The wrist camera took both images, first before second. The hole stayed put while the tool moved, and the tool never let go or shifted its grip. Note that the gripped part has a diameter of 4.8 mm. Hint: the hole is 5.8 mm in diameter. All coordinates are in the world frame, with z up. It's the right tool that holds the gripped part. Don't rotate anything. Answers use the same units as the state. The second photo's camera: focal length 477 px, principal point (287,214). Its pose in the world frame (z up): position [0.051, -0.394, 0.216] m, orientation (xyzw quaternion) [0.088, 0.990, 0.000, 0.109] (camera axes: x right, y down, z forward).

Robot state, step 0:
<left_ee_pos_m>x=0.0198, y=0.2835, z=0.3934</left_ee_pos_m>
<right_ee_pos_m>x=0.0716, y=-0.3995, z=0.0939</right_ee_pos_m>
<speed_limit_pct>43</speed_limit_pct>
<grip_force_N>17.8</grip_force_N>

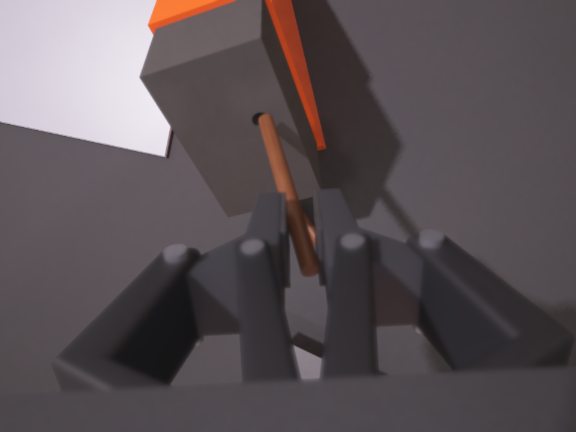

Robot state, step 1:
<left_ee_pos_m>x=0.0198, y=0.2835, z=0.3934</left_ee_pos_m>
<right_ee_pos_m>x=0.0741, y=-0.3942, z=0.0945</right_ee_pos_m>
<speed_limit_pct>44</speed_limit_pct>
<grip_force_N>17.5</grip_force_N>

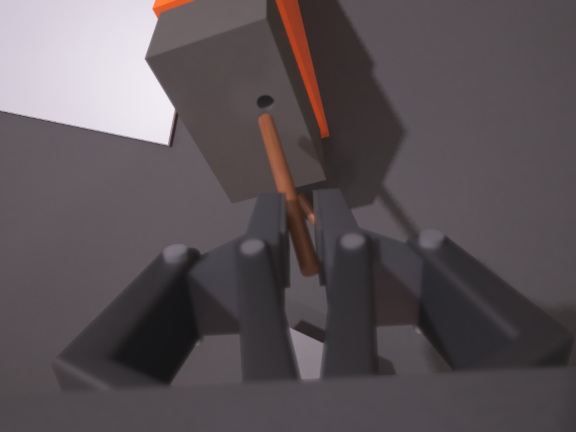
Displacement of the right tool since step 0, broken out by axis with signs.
x=0.0025, y=0.0053, z=0.0006
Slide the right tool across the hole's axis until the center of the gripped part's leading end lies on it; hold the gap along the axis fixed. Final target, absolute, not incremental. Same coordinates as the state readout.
x=0.0736, y=-0.3955, z=0.0959
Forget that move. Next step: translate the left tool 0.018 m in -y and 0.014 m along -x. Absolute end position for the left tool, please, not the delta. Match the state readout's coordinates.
x=0.0058, y=0.2655, z=0.3934
